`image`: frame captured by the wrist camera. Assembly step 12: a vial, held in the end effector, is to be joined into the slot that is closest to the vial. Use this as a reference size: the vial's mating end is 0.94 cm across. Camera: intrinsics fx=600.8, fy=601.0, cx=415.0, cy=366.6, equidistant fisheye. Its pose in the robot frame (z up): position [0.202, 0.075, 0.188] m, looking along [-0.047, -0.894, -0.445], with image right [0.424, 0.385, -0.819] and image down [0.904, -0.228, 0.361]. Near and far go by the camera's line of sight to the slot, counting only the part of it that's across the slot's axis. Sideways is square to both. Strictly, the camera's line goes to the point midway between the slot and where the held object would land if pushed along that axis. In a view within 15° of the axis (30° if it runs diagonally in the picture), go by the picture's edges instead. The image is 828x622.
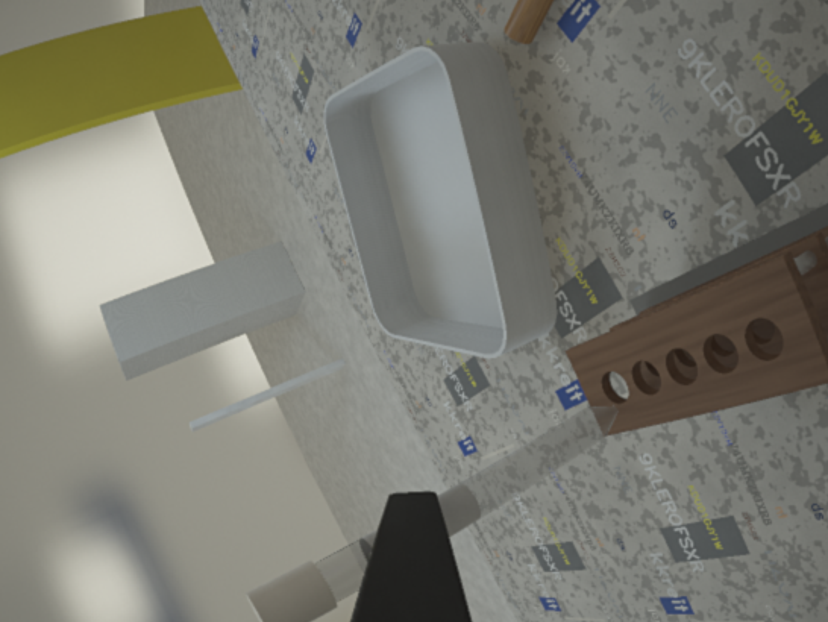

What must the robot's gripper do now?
It's lined up and straight, so guide it straight in.
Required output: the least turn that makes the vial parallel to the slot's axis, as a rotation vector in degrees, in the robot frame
[0, 0, 0]
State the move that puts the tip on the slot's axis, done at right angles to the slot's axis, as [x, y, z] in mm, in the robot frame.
[0.3, -0.5, 0.0]
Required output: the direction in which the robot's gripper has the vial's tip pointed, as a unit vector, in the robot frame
[-0.01, 0.00, -1.00]
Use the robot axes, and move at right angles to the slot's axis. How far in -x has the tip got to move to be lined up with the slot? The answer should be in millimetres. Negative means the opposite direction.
-0.3
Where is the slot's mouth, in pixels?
(681, 366)
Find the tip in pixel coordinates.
(614, 410)
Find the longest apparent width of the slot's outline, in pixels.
40
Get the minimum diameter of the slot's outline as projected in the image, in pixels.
29
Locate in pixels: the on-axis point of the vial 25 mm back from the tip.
(550, 451)
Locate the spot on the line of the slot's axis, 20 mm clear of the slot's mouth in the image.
(643, 392)
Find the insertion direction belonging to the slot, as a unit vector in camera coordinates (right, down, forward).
[0.82, -0.36, 0.45]
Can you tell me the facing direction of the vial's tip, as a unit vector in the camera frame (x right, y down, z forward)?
[0.82, -0.37, 0.45]
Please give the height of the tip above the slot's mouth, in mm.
33.7
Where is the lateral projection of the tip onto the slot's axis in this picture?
(613, 411)
